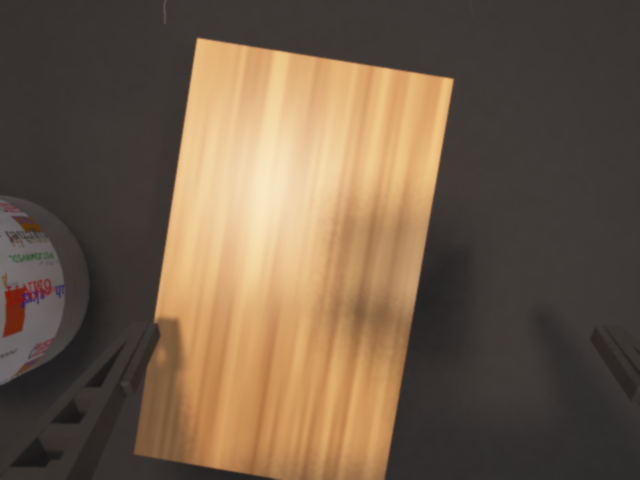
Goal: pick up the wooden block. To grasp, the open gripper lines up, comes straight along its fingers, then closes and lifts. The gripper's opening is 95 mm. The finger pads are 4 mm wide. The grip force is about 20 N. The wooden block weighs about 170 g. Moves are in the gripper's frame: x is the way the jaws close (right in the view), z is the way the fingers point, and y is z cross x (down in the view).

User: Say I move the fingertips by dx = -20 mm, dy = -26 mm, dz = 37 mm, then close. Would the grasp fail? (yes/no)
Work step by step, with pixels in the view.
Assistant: Open fingertips: [111, 154] and [475, 155]
Their height above the table: 34 mm
Way in: clear.
The fingers overlap it by 12 mm from their tips.
Width at the pads: 62 mm
Once gripped, the pads press on it about 5° from head-on.
Weight: about 170 g
Center of mass: [296, 262]
The pads can hold that.
Answer: no

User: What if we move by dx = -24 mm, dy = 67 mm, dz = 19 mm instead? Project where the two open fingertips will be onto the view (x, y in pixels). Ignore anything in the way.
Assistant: [144, 438] and [430, 442]

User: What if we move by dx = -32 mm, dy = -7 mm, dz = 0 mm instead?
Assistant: [7, 304] and [449, 307]
